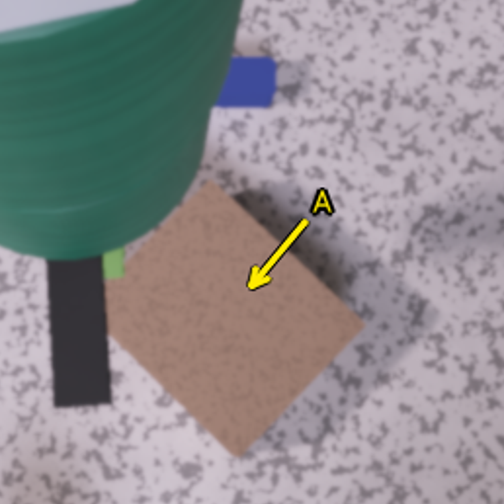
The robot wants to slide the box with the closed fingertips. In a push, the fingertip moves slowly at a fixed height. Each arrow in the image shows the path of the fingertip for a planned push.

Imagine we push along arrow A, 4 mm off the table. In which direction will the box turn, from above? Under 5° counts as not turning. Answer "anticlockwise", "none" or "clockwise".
none
